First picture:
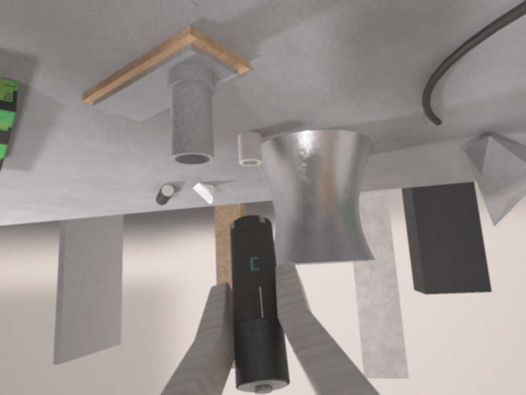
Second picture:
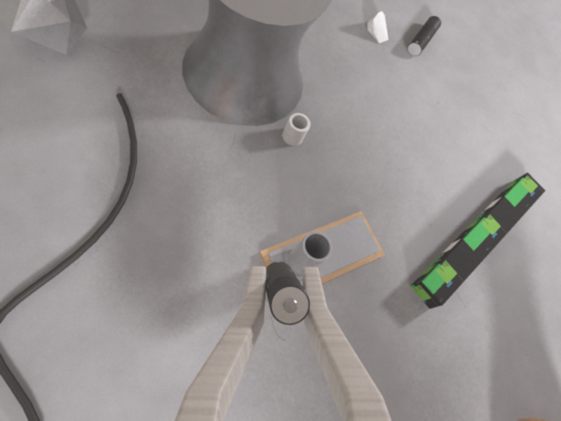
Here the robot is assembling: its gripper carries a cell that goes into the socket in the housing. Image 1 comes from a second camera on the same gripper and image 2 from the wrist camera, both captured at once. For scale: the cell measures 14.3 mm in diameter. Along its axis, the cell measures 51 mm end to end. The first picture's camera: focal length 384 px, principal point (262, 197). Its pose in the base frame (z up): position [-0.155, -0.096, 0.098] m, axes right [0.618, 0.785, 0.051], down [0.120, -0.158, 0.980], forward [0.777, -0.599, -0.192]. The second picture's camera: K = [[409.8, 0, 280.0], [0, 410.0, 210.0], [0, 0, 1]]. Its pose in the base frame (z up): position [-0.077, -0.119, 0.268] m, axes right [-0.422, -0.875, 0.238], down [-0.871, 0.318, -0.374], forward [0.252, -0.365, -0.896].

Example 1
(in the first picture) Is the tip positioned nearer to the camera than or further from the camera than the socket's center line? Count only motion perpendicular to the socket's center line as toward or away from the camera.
nearer

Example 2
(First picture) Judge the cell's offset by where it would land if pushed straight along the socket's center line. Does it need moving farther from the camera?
Yes.

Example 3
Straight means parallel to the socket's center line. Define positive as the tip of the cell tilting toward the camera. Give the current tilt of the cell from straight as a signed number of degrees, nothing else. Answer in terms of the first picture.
-26.3

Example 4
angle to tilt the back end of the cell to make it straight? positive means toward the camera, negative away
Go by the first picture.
-26.3°
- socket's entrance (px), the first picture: (192, 159)
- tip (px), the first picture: (251, 226)
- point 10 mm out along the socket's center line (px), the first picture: (193, 181)
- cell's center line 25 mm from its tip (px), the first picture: (256, 296)
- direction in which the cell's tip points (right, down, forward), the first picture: [-0.08, -0.79, 0.61]
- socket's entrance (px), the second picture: (317, 246)
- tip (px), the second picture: (278, 276)
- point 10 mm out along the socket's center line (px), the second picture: (323, 240)
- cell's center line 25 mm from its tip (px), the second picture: (283, 288)
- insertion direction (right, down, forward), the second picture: [-0.24, 0.37, 0.90]
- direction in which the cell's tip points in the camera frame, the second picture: [-0.09, -0.04, 1.00]
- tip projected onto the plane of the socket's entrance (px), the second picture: (263, 291)
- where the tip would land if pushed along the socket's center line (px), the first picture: (246, 128)

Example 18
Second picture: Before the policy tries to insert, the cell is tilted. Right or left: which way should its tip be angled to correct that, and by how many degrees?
Left, 7.5 degrees
